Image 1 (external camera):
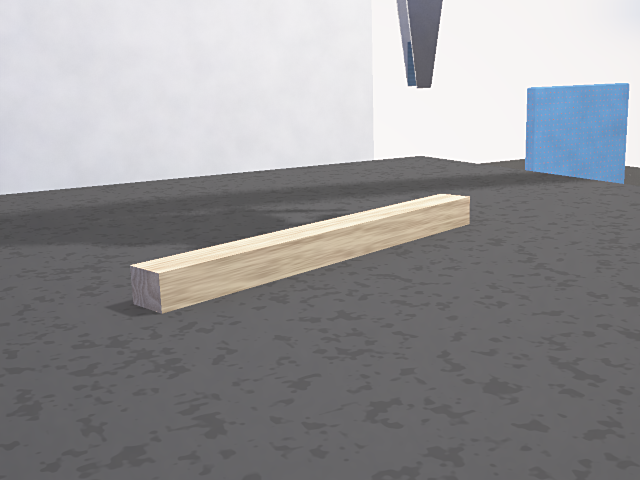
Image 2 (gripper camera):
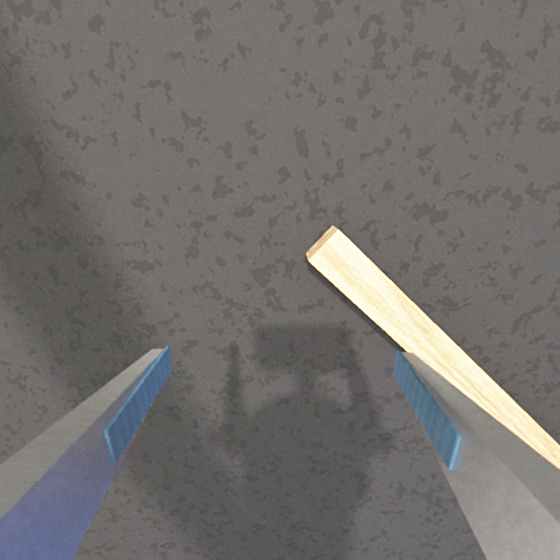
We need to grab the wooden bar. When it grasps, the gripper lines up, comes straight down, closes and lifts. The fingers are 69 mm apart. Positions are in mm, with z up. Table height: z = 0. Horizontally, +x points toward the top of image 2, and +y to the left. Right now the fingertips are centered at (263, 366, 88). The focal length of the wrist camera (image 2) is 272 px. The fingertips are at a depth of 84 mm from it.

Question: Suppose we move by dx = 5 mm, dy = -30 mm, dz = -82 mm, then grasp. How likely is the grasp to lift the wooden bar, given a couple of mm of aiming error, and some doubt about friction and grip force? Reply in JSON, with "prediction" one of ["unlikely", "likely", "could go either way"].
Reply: {"prediction": "could go either way"}
